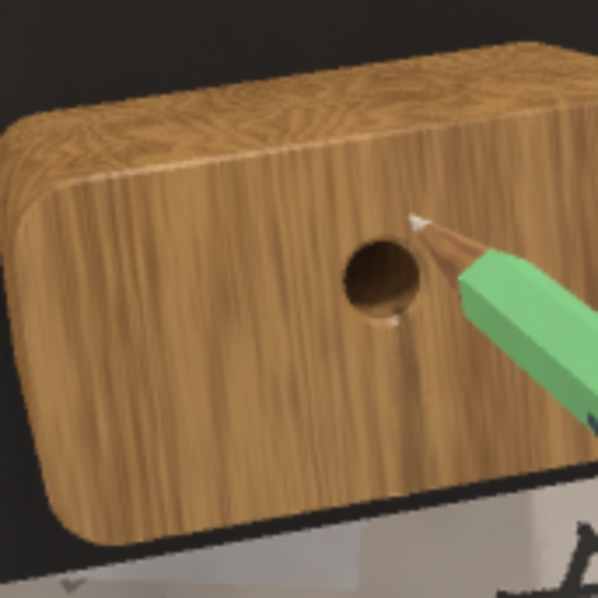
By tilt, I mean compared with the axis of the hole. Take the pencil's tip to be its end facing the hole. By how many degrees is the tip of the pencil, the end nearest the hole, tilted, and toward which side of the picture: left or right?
3° to the left

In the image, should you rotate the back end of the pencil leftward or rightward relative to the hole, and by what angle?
Leftward, 3°

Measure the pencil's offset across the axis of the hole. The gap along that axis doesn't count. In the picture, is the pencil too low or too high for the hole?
It's too high in the picture.

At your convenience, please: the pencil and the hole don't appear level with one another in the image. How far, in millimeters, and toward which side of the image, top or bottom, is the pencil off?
Toward the top, 9 mm

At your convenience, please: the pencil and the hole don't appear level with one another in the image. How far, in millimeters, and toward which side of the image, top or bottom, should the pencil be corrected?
Toward the bottom, 9 mm

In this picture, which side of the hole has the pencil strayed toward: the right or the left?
It has strayed toward the right.

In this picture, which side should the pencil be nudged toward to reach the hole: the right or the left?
It should be nudged toward the left.

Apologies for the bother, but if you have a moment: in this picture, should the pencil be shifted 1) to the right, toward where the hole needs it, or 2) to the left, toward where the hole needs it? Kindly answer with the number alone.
2

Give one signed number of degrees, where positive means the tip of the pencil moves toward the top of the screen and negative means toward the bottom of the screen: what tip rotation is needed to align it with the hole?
-6

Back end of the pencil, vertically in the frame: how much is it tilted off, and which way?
6°, down

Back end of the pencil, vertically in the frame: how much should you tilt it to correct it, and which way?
6°, up
